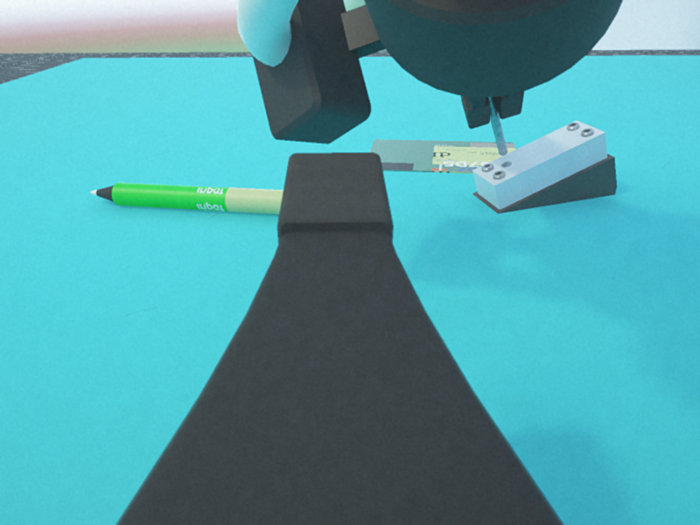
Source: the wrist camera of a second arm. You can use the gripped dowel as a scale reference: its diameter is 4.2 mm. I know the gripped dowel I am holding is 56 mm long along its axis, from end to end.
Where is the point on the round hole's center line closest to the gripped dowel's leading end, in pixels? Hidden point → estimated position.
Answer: [505, 160]

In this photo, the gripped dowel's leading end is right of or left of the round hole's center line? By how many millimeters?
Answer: 0.2 mm left

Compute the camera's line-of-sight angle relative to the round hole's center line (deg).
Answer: 62

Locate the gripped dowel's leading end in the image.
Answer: [503, 154]

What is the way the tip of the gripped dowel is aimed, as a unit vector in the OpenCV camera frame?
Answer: [0.37, 0.75, 0.55]

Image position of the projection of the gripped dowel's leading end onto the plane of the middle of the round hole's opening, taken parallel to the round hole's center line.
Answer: [504, 158]

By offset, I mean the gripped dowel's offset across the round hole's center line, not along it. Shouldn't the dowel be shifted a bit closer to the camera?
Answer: Yes

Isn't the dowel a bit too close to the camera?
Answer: No

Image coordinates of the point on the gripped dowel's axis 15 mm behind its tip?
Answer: [496, 125]

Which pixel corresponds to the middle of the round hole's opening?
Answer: [506, 164]

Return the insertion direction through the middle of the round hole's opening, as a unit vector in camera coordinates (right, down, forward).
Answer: [0.33, 0.77, 0.55]

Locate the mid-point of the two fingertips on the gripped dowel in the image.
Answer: [491, 106]

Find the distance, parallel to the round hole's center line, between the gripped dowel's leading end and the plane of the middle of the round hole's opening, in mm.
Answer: 2.2 mm
